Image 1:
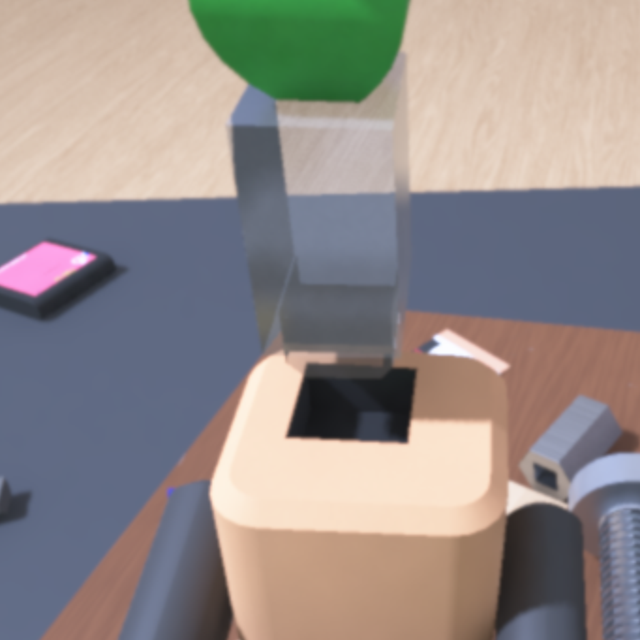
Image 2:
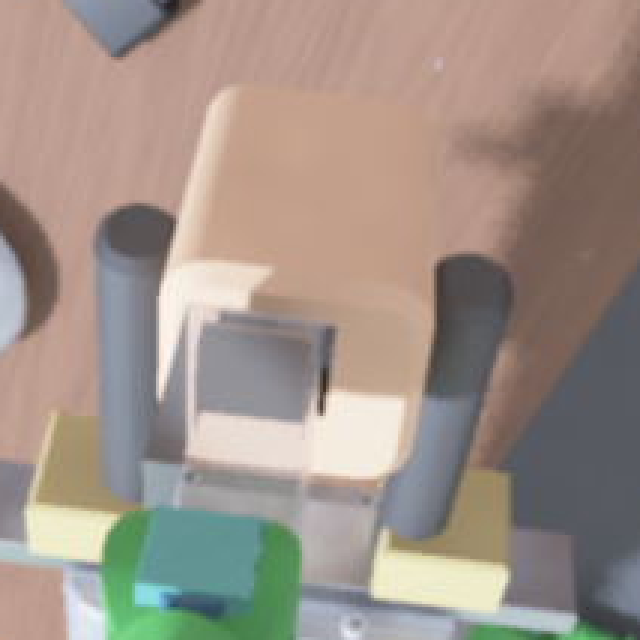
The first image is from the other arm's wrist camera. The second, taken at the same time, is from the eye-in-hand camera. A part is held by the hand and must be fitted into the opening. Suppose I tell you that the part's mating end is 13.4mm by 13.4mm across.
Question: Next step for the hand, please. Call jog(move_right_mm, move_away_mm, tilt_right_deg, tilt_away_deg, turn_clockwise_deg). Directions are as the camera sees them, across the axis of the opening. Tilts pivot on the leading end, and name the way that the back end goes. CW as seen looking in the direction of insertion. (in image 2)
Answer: jog(1.9, 5.6, 2, 0, 1)
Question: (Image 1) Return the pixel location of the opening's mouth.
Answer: [354, 401]
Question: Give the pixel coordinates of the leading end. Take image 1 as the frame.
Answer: [348, 355]
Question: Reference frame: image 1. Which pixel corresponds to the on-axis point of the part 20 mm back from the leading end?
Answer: [336, 223]
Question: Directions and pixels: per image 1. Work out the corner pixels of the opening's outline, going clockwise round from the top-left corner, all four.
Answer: [306, 362], [417, 367], [408, 444], [284, 438]
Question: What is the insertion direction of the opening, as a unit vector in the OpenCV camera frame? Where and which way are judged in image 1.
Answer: [-0.07, 0.79, 0.61]
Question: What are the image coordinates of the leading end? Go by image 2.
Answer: [261, 343]
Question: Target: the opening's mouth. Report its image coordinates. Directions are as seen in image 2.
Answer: [273, 366]
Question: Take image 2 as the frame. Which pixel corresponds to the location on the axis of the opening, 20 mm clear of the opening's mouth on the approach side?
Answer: [257, 466]
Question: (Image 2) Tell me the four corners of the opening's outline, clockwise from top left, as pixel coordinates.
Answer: [217, 311], [336, 326], [325, 417], [213, 403]
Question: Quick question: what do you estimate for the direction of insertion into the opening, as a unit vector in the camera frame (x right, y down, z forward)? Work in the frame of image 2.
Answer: [0.04, -0.71, 0.70]
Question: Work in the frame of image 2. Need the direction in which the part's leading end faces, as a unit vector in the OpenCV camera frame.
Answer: [0.07, -0.71, 0.70]
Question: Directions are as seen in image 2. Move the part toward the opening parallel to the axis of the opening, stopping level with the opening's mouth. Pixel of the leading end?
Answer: [264, 329]
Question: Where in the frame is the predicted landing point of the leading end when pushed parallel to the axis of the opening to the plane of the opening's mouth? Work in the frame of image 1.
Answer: [348, 373]
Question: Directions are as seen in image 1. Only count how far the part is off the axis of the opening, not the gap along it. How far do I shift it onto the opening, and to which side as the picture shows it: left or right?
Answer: 0.6 mm to the right
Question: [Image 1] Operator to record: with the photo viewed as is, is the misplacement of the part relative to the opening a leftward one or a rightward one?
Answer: Leftward
